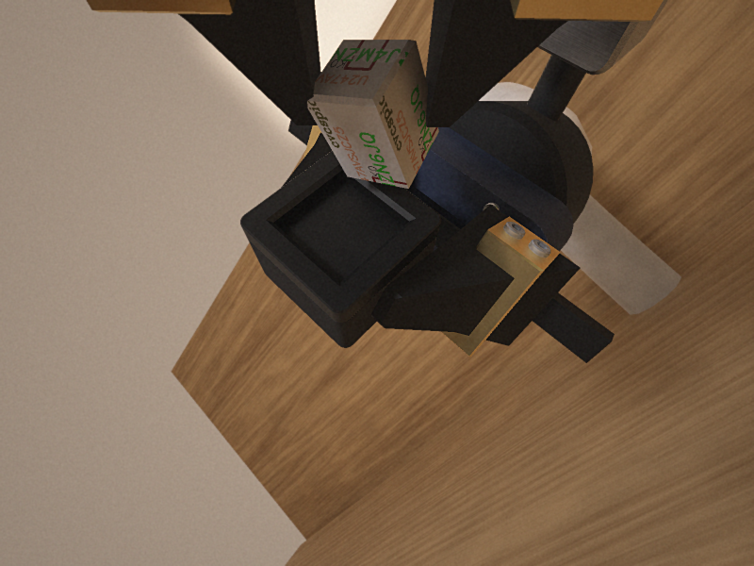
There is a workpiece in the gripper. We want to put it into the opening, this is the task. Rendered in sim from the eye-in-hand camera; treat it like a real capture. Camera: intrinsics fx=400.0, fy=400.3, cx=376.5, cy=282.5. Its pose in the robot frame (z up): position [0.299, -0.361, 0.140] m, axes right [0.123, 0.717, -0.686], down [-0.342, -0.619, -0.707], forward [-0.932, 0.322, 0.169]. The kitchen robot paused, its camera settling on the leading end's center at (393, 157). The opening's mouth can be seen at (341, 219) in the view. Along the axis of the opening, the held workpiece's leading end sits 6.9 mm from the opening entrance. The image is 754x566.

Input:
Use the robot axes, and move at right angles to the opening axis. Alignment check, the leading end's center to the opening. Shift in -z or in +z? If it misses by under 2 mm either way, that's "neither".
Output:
neither

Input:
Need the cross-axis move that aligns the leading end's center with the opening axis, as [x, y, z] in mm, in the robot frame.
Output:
[0.1, -16.9, -0.5]

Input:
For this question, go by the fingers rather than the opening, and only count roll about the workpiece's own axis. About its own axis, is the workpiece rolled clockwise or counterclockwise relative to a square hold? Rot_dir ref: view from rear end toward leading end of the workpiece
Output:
Clockwise

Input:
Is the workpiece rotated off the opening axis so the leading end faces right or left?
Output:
Right

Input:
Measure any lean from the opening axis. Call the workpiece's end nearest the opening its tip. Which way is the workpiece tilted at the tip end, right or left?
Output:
Right

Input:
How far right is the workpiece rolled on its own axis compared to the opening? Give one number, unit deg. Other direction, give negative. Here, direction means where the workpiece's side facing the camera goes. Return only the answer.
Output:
16

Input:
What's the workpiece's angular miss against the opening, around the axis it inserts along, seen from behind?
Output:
16 degrees counterclockwise

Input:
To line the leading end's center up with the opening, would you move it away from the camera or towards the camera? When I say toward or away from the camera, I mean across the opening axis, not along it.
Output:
Towards

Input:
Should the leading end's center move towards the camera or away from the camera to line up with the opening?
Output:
Towards

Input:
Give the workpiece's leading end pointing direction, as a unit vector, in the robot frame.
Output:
[-0.89, 0.23, -0.39]
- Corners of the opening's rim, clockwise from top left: (272, 219), (342, 166), (409, 218), (340, 280)
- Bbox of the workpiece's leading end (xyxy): [353, 130, 434, 187]
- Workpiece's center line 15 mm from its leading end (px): (371, 103)
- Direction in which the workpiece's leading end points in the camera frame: [0.32, 0.44, 0.84]
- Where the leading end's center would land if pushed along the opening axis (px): (392, 178)
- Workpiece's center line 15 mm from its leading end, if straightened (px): (397, 100)
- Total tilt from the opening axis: 20°
